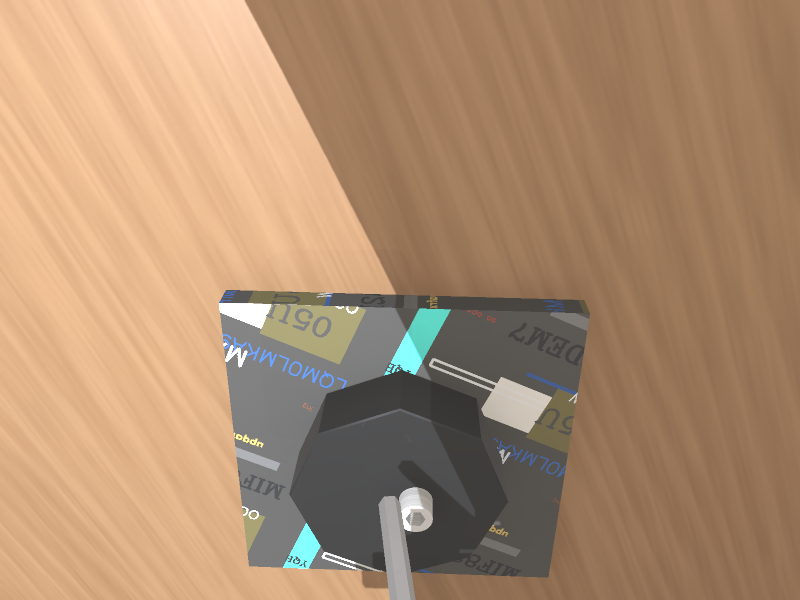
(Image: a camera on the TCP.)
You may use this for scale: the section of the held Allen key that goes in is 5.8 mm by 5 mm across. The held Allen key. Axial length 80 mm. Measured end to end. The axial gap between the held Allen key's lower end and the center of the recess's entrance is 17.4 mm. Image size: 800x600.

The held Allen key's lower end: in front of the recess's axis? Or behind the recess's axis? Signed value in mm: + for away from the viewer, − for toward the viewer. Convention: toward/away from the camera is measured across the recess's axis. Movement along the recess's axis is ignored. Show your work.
Tip at (389, 502), recess at (415, 519)
Gap along the axis ≈ 17.4 mm
Pushed straight in, it lands at (391, 459)
Its miss has a component of 58.7 px toward the viewer
Scale that way ≈ 2.58 px/mm
Offset = 58.7 / 2.58 = 22.8 mm
Answer: -22.8
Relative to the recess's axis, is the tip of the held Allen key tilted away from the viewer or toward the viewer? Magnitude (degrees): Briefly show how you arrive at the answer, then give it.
If it were straight, the held Allen key would be seen about 44° from end-on
It's seen about 42° from end-on
Its rear end leans 44 - 42 = 2° toward the viewer, so its tip points away from the viewer
Answer: 2° away
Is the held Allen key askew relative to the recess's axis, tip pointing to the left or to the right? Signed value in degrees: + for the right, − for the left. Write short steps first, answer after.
Tip at (389, 502)
30 mm back along its center line: (401, 593)
If it were straight, that would be at (383, 596)
The difference has a component of 18.3 px to the right
At about 4.37 px/mm, that's 18.3 / 4.37 = 4.2 mm
Its rear end leans asin(4.2 / 30) = 8° that way, so its tip points to the left
Answer: -8
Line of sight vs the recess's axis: 45°
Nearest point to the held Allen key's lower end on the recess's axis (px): (414, 564)
